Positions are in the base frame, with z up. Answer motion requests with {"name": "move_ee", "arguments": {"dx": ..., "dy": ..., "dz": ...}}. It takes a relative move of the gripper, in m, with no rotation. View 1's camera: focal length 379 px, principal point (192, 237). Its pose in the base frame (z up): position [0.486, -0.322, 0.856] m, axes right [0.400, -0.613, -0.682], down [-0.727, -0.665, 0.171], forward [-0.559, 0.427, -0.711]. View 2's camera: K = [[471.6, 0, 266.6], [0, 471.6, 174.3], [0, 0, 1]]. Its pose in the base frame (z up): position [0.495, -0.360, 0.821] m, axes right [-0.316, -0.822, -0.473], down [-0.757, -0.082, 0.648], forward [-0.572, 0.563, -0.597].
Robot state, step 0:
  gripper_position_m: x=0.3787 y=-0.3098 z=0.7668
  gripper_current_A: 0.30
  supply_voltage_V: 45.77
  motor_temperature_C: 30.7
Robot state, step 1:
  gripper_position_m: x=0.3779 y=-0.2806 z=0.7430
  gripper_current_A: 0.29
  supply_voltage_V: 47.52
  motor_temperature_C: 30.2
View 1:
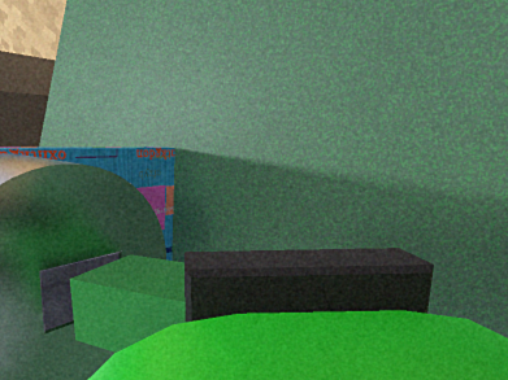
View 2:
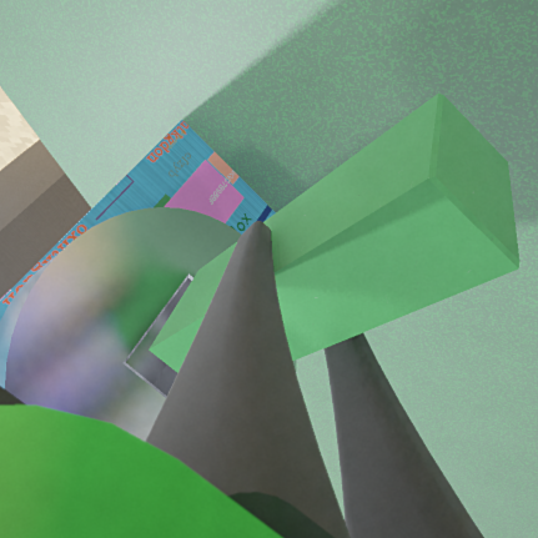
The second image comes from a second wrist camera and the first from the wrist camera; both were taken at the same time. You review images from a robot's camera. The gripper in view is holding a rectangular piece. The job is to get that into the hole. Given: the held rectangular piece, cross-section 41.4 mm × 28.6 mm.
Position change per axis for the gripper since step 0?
x=-0.0008 y=0.0292 z=-0.0238
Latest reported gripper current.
0.29 A
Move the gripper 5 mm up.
{"name": "move_ee", "arguments": {"dx": 0.0000, "dy": 0.0000, "dz": 0.0050}}
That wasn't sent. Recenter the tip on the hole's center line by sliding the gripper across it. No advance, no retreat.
{"name": "move_ee", "arguments": {"dx": 0.0000, "dy": 0.0000, "dz": 0.0043}}
